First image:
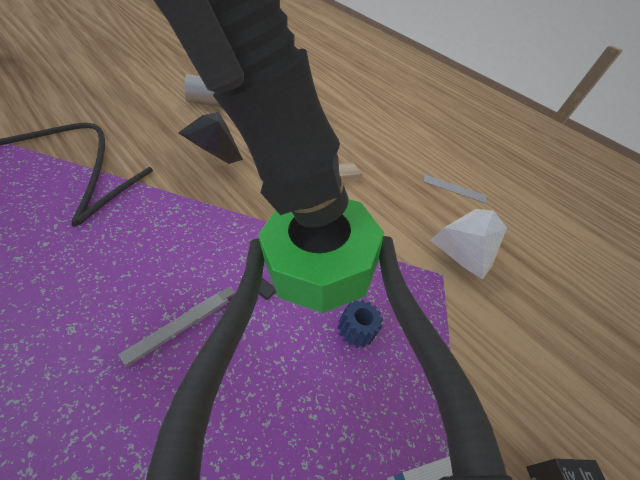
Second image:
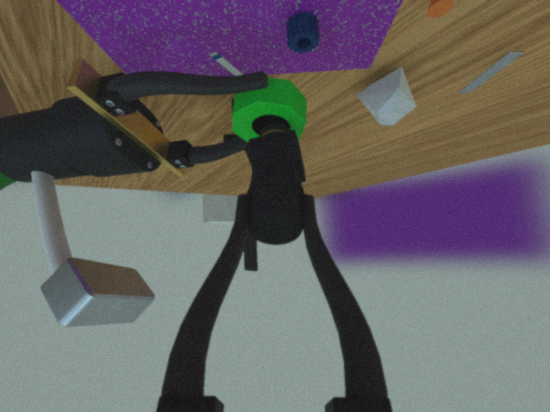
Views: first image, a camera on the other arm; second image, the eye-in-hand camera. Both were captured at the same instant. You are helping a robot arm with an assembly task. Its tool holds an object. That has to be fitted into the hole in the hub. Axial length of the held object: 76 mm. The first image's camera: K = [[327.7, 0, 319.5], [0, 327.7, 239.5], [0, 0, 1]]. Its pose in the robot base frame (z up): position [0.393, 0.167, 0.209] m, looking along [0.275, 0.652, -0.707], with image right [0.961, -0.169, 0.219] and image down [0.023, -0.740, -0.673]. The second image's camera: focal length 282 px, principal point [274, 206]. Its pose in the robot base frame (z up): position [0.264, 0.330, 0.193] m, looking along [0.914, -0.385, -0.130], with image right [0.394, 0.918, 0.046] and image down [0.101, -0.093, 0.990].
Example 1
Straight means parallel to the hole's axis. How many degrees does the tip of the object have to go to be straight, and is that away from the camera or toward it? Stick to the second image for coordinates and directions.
21°, toward the camera

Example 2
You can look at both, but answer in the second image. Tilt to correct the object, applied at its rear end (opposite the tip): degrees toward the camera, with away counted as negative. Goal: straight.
-21°

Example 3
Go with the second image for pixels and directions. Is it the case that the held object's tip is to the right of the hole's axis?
Yes

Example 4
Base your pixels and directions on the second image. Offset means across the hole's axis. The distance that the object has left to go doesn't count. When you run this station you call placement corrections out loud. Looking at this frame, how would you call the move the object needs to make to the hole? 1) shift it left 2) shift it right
1

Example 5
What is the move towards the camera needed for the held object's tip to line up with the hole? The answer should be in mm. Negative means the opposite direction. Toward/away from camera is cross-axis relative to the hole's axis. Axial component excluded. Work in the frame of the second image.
0

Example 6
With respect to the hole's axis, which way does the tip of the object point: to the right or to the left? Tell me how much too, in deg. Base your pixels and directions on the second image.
Left, 1°

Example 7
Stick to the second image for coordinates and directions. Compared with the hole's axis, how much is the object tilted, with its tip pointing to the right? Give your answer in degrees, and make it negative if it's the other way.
-1

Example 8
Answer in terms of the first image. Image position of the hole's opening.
[319, 228]

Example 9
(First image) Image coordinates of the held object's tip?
[322, 209]

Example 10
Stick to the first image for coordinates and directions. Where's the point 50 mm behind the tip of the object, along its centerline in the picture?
[265, 86]

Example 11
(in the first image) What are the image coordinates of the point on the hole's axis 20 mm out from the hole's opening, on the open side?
[318, 191]

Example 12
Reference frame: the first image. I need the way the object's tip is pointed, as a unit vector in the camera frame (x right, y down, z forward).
[0.36, 0.70, 0.62]

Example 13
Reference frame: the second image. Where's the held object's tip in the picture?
[276, 137]

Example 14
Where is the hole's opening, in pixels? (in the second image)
[271, 127]

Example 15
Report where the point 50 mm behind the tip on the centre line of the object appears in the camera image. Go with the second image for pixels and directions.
[275, 191]

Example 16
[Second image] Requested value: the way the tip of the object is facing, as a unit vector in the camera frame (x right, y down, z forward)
[0.01, -0.75, 0.66]

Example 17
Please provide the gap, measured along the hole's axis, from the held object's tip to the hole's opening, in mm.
8 mm

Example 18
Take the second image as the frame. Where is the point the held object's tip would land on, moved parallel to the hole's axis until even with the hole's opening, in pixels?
[276, 127]

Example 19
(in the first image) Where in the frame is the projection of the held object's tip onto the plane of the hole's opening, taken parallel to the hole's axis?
[322, 222]
